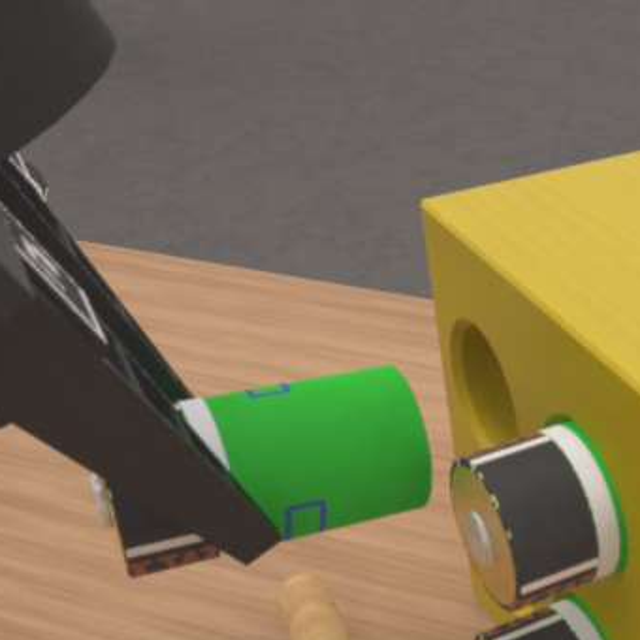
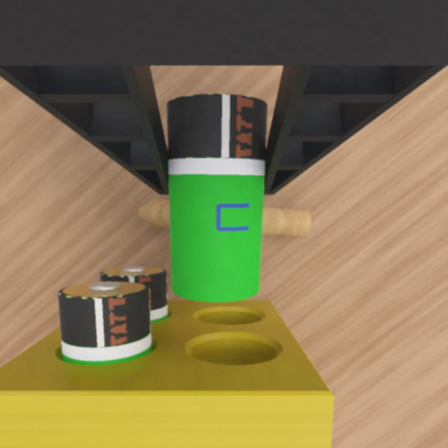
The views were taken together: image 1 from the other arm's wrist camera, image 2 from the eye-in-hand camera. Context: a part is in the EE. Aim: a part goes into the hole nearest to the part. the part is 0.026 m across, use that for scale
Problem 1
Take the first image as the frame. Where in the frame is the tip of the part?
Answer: (405, 436)
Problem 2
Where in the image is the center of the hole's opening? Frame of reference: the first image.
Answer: (483, 396)
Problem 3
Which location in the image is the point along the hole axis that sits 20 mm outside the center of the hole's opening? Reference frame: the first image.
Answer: (383, 426)
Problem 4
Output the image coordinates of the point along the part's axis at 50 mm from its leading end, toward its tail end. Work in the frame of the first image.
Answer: (105, 500)
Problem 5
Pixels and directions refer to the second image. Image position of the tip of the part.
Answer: (215, 289)
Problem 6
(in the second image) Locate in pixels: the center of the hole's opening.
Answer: (233, 346)
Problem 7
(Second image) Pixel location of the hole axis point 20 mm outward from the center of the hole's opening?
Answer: (234, 281)
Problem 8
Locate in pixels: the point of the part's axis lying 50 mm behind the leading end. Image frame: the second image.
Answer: (217, 104)
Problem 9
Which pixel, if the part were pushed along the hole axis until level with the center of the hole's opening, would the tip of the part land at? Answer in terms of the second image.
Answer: (215, 346)
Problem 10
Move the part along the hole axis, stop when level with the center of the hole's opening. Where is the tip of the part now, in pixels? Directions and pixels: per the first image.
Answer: (495, 408)
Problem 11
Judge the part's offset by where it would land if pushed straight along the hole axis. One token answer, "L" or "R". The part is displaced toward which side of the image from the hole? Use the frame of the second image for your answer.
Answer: L
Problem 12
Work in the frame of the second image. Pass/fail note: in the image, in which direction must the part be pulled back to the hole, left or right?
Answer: Right
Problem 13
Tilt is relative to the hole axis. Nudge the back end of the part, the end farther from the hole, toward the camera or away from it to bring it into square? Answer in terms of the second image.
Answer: Away from it
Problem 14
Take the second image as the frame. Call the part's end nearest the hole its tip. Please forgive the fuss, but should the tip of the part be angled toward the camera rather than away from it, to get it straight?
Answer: Yes
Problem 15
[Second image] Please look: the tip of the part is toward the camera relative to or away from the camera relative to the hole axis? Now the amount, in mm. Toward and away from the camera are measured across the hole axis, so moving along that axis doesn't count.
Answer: Toward, 0.3 mm
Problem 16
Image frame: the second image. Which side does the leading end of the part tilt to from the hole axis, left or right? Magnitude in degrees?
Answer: Left, 1 degree
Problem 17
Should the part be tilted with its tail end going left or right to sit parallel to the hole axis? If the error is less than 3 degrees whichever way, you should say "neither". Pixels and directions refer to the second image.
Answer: neither
